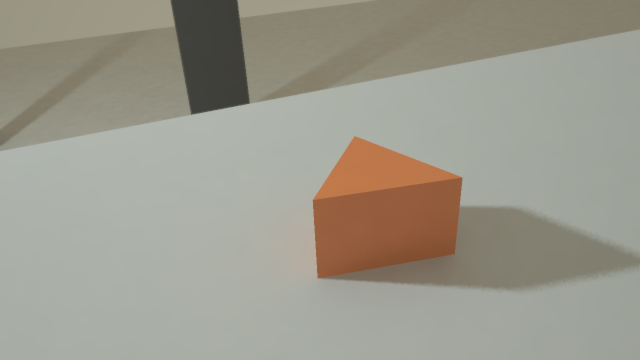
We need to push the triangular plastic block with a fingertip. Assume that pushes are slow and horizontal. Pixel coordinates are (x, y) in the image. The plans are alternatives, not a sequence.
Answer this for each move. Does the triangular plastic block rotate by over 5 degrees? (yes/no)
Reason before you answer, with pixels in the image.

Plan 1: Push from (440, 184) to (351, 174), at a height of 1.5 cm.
Center of mass: (375, 207)
Looking along the push, its line passes 2.1 cm right of the center of mass.
Pushing on the right turns it counterclockwise.
Answer: yes

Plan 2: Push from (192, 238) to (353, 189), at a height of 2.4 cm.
Center of mass: (375, 207)
The line of the push goes through the center of mass.
The fingertip meets that side 45° from head-on, so it slides along it, and the force ends up right of the center of mass.
That turns it counterclockwise.
Answer: yes

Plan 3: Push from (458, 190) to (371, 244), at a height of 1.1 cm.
Center of mass: (375, 207)
Looking along the push, its line passes 1.0 cm left of the center of mass.
Pushing on the left turns it clockwise.
Answer: yes
